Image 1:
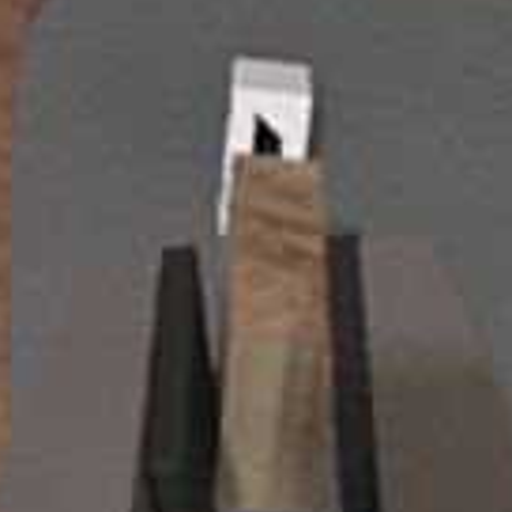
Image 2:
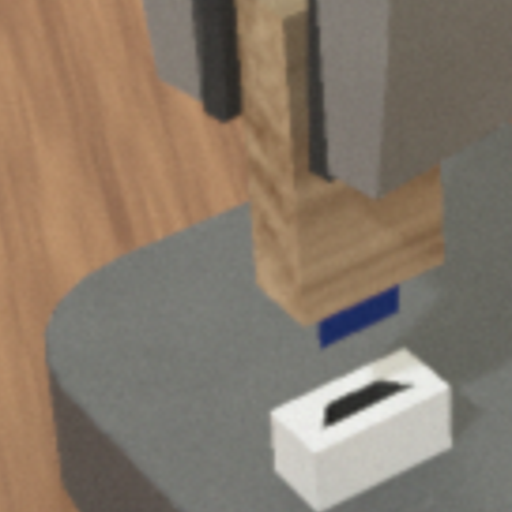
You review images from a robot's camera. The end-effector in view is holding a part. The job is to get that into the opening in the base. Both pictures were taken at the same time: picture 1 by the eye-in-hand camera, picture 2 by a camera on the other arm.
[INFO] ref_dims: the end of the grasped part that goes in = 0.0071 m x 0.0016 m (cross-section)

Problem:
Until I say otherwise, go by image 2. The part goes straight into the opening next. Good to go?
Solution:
Yes. It's lined up and straight, so slide it straight in.
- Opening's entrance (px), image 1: [265, 165]
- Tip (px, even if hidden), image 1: [265, 204]
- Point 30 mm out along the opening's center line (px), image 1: [272, 365]
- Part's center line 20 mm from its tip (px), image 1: [270, 338]
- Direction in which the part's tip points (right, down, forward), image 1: [-0.12, -0.55, 0.83]
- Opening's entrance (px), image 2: [360, 399]
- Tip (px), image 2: [353, 325]
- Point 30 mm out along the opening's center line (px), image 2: [343, 69]
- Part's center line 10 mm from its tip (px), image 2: [347, 218]
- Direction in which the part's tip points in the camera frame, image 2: [0.04, 0.84, 0.54]
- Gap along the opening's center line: 7 mm
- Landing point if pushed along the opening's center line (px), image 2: [357, 401]
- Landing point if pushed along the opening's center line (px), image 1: [264, 162]
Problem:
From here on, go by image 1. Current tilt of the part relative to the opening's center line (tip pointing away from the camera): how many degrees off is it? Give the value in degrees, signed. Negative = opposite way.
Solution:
0.4
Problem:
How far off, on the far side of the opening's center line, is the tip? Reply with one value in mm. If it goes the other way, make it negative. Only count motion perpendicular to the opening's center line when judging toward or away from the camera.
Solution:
0
